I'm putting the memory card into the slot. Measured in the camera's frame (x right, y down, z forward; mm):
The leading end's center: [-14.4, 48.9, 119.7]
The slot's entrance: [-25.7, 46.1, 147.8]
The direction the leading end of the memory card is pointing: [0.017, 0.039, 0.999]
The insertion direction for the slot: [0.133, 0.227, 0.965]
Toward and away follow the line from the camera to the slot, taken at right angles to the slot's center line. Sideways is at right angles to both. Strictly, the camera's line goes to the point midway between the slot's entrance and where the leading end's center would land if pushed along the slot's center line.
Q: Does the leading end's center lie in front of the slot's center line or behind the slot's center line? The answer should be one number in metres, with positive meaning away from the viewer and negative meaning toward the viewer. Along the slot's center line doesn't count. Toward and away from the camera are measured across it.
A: -0.010
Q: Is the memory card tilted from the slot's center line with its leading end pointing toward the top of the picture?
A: yes
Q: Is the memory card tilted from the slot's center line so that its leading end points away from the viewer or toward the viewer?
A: away
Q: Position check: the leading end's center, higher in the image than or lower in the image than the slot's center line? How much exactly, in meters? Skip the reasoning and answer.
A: lower, 0.014 m
